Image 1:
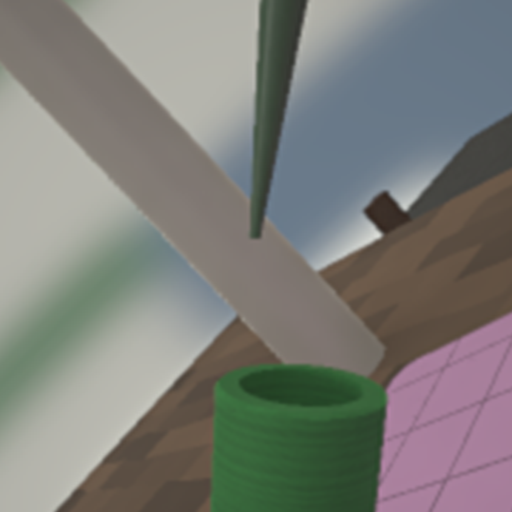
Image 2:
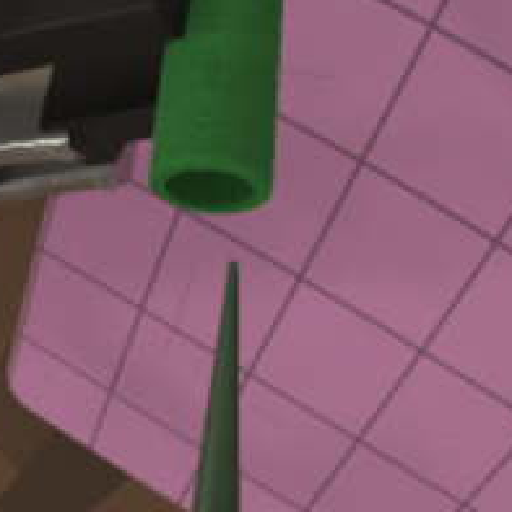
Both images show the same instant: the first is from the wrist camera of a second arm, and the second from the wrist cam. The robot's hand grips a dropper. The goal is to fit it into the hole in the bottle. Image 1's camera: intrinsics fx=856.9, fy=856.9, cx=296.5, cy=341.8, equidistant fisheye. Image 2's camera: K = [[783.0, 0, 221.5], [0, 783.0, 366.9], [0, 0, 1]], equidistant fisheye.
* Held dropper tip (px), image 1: (255, 238)
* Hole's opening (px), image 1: (302, 386)
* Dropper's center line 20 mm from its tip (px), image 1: (277, 50)
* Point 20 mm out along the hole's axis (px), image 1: (316, 186)
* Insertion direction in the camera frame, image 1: [-0.07, 0.97, 0.24]
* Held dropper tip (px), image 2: (233, 262)
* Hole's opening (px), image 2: (209, 190)
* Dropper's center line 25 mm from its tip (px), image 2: (218, 467)
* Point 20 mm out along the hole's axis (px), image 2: (197, 328)
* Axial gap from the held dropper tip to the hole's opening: 13.6 mm
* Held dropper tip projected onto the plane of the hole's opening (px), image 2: (240, 163)
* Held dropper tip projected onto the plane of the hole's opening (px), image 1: (248, 361)

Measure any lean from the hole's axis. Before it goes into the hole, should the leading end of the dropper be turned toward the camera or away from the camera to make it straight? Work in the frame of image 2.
away

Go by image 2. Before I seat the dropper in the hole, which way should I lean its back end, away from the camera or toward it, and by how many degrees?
Toward the camera, by 3 degrees.

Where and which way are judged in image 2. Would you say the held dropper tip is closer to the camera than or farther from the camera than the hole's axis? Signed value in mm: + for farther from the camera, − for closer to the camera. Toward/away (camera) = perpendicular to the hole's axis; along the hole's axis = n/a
-9.0

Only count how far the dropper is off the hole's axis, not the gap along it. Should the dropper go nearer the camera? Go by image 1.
Yes
